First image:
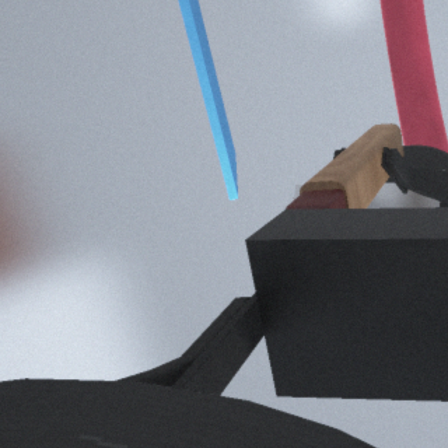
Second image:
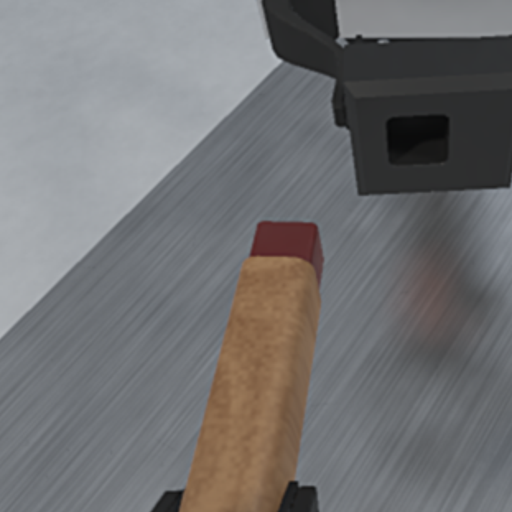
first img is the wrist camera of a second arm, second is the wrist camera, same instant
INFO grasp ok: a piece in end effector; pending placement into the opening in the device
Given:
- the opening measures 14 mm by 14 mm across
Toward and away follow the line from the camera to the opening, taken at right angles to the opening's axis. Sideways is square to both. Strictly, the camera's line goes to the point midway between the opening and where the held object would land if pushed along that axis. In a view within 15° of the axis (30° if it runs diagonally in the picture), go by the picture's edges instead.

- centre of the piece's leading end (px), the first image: (310, 226)
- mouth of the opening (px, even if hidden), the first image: (374, 284)
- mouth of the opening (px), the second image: (418, 141)
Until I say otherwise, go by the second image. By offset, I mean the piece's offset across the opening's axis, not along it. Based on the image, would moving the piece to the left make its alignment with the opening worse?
Yes
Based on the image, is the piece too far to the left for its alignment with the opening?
Yes
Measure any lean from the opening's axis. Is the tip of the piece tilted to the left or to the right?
The tip is tilted to the right.
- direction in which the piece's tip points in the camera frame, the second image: [0.06, -0.83, 0.55]
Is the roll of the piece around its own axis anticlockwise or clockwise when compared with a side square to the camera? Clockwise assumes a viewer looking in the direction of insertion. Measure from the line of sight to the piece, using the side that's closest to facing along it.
anticlockwise
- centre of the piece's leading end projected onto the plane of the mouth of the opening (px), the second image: (300, 152)
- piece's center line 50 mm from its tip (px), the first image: (363, 168)
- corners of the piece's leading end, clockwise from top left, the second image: (258, 220), (316, 222), (323, 259), (269, 257)
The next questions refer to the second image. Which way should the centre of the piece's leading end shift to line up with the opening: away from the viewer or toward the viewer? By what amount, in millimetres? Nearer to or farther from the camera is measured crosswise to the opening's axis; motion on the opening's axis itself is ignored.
toward, 4.2 mm
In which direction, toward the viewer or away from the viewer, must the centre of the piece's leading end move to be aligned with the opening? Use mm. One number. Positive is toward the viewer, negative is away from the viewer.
4.2
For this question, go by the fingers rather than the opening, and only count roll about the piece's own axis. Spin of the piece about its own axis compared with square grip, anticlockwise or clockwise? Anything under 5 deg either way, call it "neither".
neither
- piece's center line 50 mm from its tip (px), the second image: (244, 483)
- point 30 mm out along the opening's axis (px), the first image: (412, 224)
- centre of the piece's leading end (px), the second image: (292, 240)
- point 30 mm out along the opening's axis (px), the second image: (425, 242)
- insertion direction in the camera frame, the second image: [-0.02, -0.83, 0.56]
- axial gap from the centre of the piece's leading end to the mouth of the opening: 26.7 mm
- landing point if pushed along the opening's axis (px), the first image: (253, 278)
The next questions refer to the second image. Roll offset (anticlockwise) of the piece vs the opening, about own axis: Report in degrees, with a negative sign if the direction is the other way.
-1
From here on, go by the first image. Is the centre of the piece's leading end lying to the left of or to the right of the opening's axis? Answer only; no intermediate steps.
left
